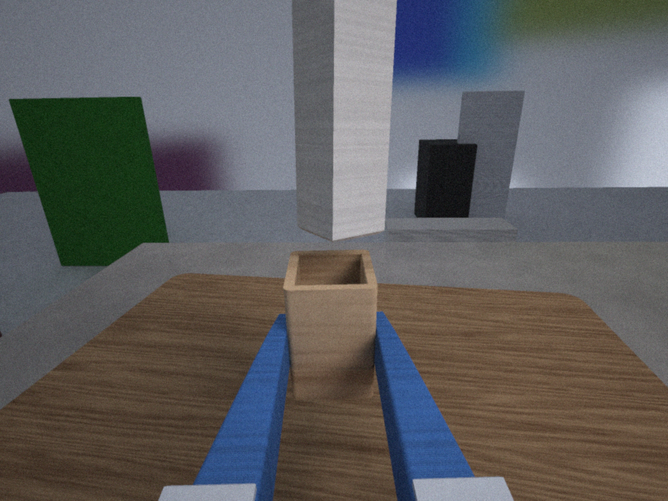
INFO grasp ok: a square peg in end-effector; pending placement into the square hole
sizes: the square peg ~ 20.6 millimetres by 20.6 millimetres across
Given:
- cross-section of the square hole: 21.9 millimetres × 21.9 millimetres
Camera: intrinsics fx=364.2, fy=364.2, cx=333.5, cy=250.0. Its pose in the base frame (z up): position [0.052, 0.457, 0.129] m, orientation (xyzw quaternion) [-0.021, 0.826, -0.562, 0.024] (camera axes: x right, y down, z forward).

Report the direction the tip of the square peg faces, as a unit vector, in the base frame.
[0.02, 0.06, -1.00]
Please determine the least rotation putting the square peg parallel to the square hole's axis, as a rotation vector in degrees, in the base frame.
[-6, 1, 0]
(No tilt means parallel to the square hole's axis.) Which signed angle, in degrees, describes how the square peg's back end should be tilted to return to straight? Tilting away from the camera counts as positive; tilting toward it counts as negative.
-6°
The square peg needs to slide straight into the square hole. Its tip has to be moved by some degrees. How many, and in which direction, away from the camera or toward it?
6 degrees, away from the camera.
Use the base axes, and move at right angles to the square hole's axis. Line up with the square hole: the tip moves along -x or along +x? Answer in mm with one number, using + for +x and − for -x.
3
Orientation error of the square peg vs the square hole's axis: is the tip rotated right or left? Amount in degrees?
Left, 1°
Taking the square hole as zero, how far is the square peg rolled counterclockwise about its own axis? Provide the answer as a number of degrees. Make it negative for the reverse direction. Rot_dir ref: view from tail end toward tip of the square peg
35
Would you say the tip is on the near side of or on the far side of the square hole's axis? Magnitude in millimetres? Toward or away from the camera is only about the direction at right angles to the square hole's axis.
Far side, 5 mm
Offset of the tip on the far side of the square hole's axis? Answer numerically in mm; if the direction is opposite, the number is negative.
5
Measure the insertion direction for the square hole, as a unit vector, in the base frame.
[0.00, -0.05, -1.00]
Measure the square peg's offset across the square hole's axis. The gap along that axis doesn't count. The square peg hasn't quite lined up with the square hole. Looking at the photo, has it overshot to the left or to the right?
It has overshot to the right.
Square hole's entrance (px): (330, 267)
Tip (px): (339, 231)
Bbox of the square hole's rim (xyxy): [294, 253, 366, 285]
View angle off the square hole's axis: 63°
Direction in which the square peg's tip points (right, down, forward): [-0.01, 0.95, 0.32]
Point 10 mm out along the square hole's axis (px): (329, 239)
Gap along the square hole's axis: 11 mm
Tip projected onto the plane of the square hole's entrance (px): (340, 260)
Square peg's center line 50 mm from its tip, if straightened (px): (338, 61)
